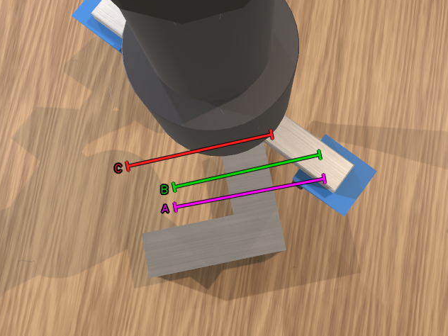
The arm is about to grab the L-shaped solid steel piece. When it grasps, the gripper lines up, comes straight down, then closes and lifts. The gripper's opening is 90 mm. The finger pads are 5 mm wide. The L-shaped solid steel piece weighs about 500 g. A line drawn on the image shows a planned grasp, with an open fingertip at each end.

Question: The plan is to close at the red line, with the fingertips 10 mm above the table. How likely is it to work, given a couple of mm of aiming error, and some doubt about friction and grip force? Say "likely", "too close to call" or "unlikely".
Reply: unlikely
